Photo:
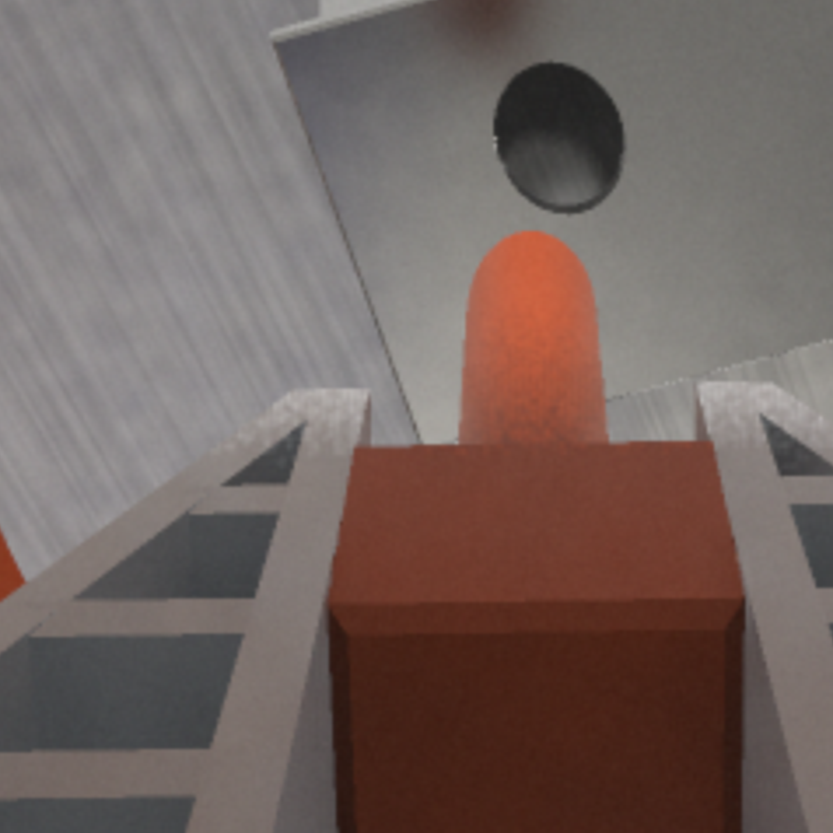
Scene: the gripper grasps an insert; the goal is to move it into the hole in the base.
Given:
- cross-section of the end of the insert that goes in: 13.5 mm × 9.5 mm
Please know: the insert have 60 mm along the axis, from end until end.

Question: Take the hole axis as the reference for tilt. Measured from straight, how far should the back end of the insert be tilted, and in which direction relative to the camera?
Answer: 12°, away from the camera

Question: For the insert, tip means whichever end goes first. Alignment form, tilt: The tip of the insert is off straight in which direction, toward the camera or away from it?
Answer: The tip is off straight by 12° away from the camera.

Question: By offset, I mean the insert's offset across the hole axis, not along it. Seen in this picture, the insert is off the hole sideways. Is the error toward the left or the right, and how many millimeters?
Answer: Toward the left, 4.3 mm

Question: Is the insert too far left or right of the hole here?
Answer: left

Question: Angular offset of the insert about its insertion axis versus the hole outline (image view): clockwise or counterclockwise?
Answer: clockwise

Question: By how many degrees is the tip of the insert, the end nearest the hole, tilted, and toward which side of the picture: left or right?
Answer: 2° to the right

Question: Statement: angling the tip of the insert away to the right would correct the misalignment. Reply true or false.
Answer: false
